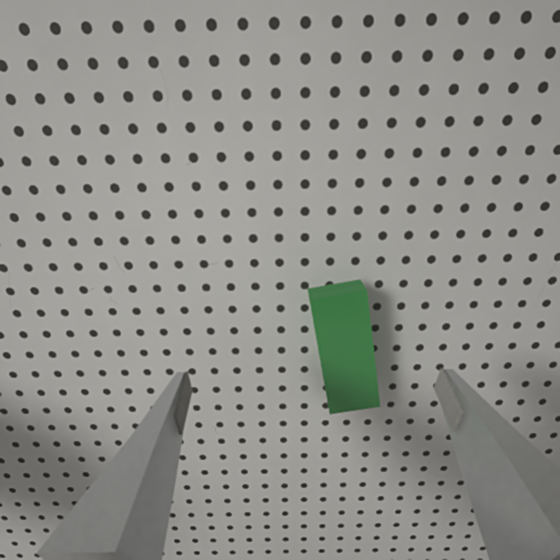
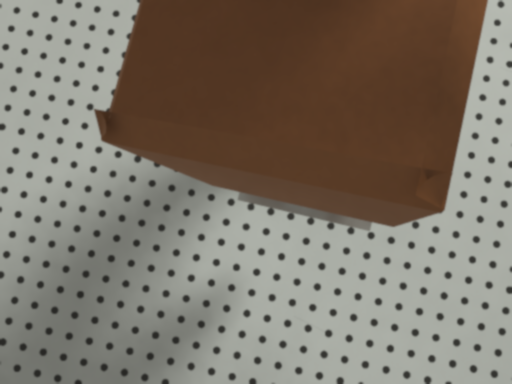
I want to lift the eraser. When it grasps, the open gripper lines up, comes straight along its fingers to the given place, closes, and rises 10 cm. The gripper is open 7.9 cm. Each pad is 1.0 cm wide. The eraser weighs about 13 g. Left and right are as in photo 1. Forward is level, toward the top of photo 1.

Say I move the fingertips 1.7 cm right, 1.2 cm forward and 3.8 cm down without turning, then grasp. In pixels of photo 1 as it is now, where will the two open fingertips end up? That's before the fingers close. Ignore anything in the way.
(252, 299) and (446, 297)

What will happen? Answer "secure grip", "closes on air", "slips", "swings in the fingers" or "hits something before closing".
secure grip
